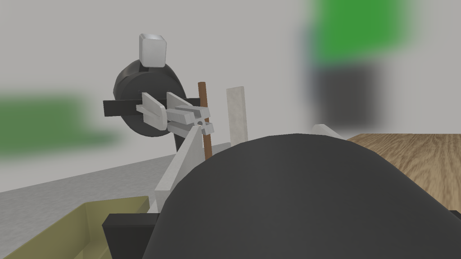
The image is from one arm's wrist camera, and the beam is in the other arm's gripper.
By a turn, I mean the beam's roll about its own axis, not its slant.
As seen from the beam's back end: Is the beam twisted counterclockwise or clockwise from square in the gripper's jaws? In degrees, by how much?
13° clockwise

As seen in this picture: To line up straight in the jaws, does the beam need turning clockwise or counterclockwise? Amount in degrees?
13° clockwise
